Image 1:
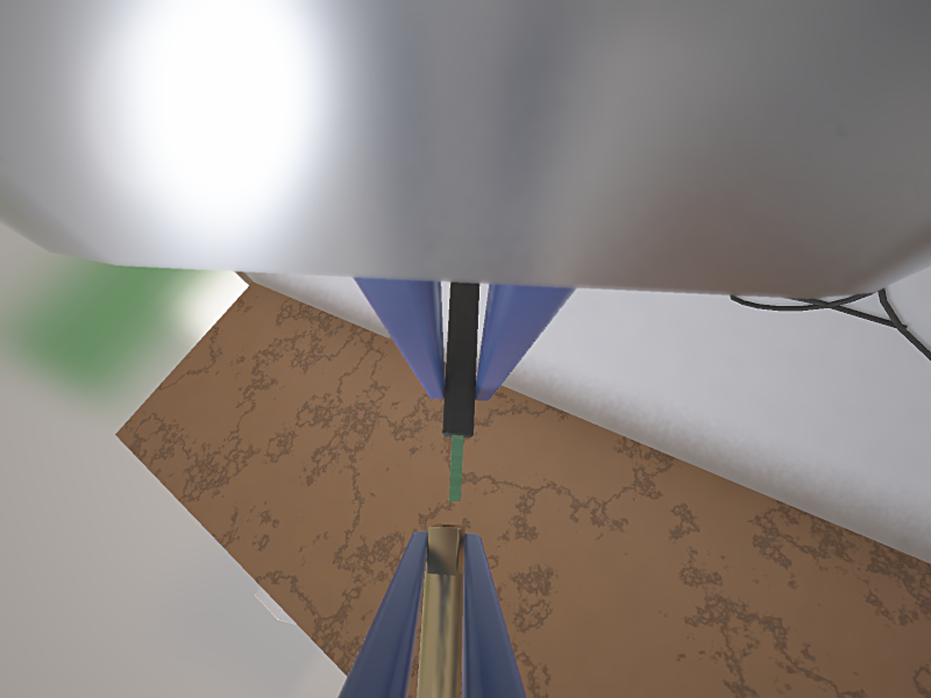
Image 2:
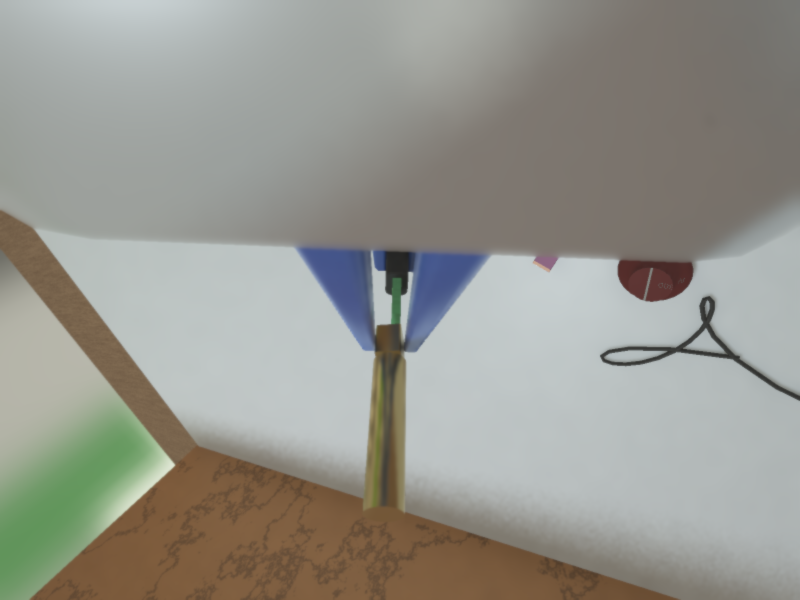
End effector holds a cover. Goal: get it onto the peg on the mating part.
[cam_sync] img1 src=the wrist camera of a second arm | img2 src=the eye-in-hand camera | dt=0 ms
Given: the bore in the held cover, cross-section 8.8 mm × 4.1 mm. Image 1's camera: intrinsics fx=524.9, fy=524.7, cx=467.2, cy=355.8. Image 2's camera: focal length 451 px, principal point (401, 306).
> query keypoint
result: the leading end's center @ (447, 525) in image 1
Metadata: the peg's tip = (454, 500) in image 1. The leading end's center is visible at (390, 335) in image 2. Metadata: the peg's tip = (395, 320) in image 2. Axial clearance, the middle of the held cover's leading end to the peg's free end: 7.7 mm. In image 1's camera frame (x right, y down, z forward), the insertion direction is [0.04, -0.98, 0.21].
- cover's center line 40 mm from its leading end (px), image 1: (439, 669)
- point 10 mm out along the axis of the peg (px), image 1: (453, 534)
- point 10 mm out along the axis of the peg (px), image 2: (395, 340)
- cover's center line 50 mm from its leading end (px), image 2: (386, 458)
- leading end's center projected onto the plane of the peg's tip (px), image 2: (391, 320)
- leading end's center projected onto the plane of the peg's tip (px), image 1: (449, 500)
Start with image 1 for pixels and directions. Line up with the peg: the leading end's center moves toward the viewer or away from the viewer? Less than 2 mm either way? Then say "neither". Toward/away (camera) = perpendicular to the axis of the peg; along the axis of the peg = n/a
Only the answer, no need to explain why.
neither
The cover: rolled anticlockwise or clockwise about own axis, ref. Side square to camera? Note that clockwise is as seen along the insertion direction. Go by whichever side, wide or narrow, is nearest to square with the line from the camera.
anticlockwise
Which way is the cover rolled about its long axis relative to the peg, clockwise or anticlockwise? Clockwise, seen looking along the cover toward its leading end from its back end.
anticlockwise
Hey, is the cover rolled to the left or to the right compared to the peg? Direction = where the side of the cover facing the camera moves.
left
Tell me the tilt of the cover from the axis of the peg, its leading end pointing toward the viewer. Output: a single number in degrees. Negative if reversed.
-1.4
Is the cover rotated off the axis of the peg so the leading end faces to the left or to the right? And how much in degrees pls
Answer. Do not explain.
right, 0.4°
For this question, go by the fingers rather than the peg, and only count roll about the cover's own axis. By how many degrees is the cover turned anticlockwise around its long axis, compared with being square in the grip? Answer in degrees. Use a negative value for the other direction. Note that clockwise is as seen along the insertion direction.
8.8
